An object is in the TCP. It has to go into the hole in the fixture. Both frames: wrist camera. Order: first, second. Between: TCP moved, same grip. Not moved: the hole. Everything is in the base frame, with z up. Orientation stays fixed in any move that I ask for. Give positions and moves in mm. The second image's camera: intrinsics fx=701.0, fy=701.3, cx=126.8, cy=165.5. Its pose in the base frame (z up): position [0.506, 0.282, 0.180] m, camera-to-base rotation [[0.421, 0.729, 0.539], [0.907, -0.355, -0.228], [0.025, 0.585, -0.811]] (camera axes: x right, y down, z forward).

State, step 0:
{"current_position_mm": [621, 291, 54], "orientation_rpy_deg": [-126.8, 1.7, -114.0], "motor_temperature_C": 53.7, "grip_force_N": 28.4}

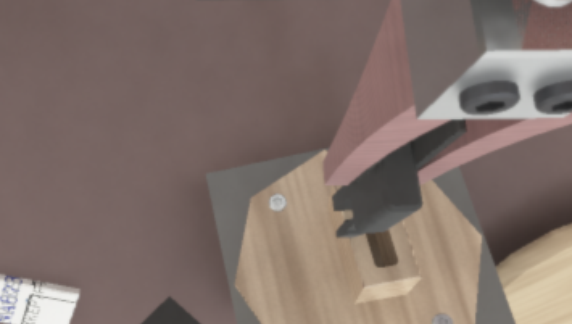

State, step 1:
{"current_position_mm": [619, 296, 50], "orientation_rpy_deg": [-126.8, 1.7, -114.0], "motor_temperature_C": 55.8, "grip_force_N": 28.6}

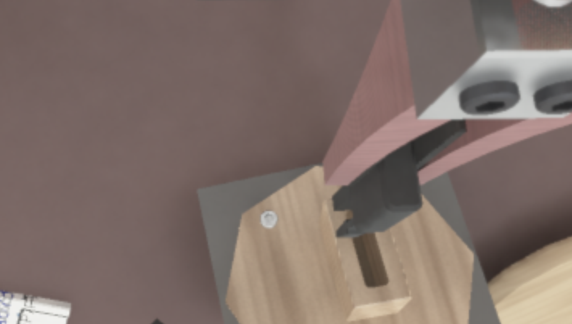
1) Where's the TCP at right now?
[619, 296, 50]
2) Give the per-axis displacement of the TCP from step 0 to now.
[-2, 5, -4]
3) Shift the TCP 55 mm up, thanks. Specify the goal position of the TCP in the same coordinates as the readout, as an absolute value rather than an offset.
[619, 296, 105]
